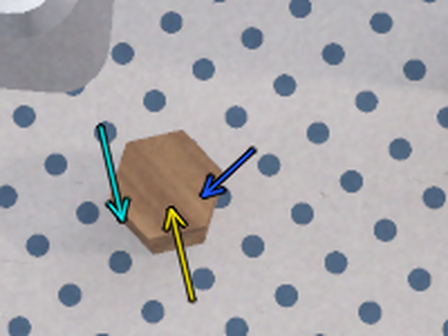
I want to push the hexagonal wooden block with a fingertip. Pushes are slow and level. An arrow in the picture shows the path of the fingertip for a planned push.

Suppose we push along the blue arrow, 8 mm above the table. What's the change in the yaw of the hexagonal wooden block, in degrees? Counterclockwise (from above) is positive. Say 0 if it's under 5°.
-25
